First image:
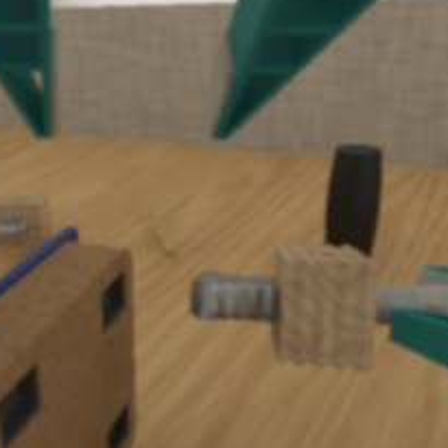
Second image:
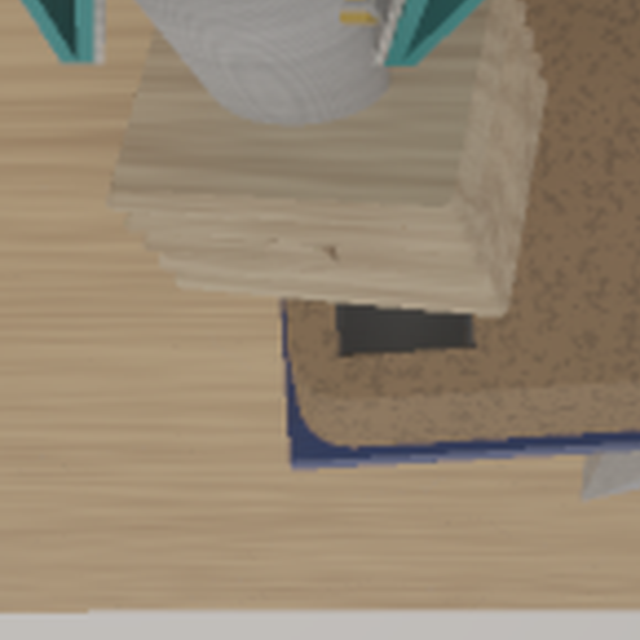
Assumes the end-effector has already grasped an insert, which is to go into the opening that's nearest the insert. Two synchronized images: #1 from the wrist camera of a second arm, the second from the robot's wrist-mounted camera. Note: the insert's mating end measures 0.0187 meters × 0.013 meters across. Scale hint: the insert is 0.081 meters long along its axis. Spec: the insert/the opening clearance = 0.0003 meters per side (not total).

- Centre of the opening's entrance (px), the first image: [114, 301]
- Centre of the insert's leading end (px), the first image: [191, 294]
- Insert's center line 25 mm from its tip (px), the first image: [271, 298]
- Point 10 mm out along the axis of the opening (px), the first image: [141, 305]
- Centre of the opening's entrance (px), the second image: [402, 307]
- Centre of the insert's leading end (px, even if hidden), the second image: [403, 272]
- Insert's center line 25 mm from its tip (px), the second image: [358, 191]
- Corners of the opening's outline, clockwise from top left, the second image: [338, 274], [459, 264], [469, 342], [344, 351]
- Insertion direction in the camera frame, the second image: [0.20, 0.43, 0.88]
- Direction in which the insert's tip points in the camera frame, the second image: [0.41, 0.40, 0.82]
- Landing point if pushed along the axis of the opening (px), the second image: [404, 347]
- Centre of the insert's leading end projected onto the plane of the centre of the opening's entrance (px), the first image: [114, 282]
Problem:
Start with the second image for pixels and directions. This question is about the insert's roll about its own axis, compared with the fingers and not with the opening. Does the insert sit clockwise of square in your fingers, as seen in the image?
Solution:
Yes
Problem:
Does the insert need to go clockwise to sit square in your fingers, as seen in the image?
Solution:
No
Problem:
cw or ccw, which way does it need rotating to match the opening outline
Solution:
ccw
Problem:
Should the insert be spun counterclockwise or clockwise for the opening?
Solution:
Counterclockwise
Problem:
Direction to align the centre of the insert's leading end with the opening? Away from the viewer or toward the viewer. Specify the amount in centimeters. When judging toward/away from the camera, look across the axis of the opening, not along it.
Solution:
Away, 0.7 cm
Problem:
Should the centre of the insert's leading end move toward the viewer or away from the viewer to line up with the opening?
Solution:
Away
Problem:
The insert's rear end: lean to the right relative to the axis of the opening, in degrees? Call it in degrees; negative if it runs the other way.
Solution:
-12.5
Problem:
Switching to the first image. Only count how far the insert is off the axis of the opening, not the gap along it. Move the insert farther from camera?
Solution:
Yes
